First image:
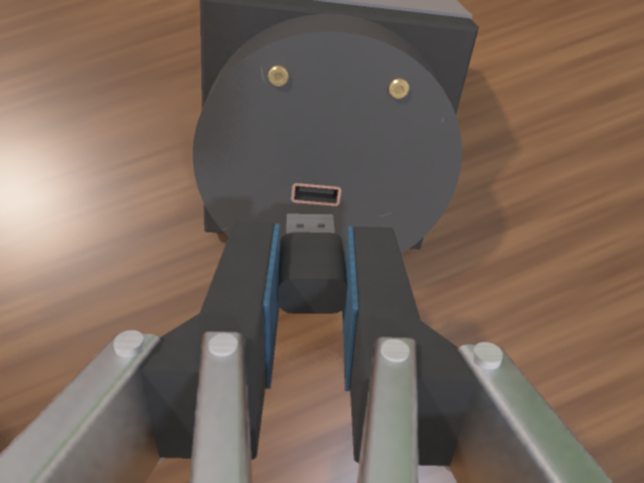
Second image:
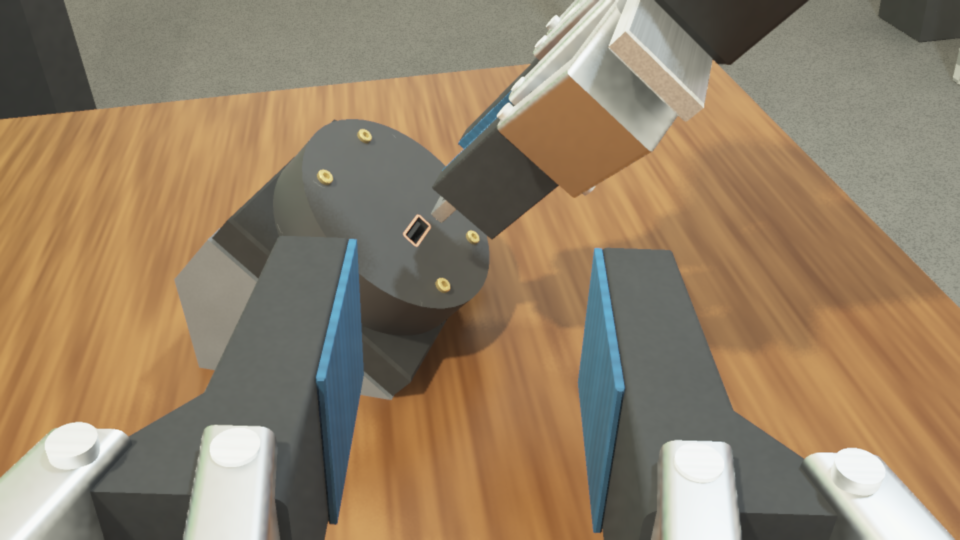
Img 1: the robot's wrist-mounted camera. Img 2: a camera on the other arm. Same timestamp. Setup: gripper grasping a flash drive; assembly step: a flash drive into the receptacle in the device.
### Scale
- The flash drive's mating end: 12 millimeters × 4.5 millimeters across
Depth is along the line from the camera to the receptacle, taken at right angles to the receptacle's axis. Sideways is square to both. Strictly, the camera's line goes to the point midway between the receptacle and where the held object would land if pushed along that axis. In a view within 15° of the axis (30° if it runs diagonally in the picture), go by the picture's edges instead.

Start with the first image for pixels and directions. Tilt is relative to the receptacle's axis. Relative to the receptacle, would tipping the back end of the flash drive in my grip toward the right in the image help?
No

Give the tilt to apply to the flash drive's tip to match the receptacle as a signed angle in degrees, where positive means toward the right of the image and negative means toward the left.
+2°

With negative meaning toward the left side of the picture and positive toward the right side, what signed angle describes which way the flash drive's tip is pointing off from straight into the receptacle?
-2°

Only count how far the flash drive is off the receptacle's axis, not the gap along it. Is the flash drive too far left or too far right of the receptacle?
left

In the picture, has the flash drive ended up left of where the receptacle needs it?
Yes

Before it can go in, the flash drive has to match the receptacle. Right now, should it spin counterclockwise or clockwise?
clockwise

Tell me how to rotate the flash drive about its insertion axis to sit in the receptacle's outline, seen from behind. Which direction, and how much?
Clockwise, 4 degrees
